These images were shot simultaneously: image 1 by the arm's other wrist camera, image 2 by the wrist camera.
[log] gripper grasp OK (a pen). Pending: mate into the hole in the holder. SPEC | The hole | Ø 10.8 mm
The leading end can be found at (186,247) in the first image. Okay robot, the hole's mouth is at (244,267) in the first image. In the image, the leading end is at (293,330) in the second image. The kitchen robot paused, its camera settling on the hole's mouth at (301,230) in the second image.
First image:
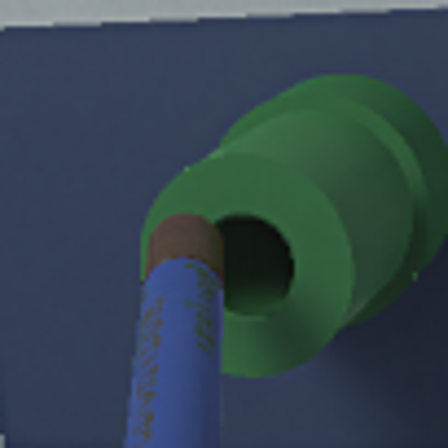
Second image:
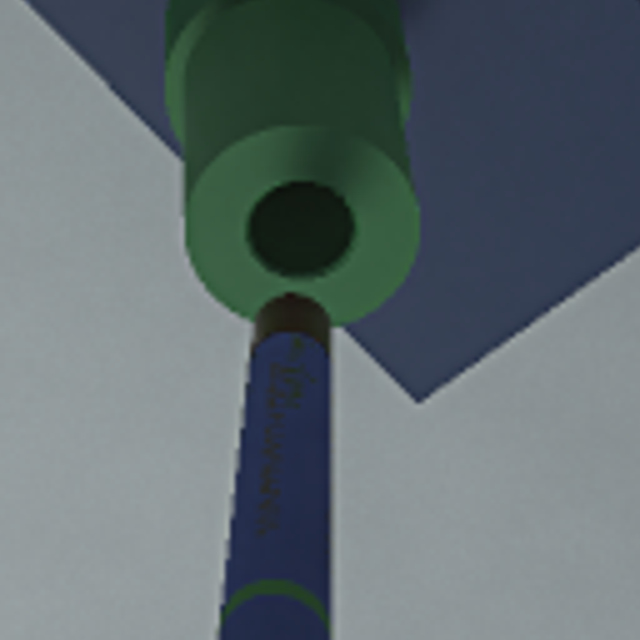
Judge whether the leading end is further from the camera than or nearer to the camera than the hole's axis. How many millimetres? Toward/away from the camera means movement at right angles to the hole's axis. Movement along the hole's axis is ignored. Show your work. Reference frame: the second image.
The second image: leading end at (293,330), hole at (301,230)
The first image: leading end at (186,247), hole at (244,267)
Let g be the gap along the axis, d the offset away from the second image's camera, and s the offset to the right in the second image
s ≈ -1.8 mm
In the second image it looks 9.6 mm out along the axis: 0.52 g + 0.85 d + 0.01 s = 9.6
In the first image it looks -5.3 mm across the axis (down is positive): -0.94 d + 0.34 s = -5.3
Solving: g = 10.3 mm, d = 5.0 mm
=> 5.0 mm further
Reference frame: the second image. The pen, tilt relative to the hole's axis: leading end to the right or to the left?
right
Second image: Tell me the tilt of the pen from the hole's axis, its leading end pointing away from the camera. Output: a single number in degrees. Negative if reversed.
18
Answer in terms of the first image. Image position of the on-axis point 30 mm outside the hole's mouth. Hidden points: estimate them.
(157,335)
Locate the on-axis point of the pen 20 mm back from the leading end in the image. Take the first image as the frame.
(181,318)
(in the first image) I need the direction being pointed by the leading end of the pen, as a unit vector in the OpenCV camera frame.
[-0.01, -0.54, 0.84]
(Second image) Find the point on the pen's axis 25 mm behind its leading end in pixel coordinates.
(288,411)
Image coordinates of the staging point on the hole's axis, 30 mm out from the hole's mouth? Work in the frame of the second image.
(319,406)
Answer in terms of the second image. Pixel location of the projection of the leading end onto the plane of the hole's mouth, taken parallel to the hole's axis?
(288,273)
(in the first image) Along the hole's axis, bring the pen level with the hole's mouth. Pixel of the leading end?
(215,227)
